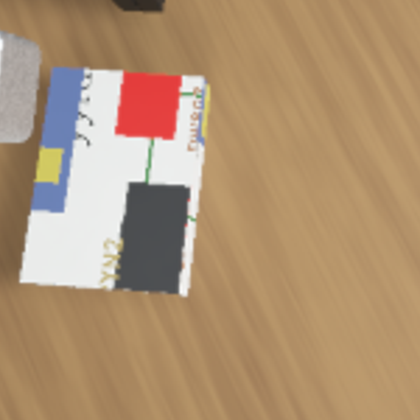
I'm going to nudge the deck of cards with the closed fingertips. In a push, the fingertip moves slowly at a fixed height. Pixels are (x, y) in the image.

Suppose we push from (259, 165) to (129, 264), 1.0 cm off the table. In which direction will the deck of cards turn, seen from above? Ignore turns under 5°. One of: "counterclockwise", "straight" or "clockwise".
clockwise
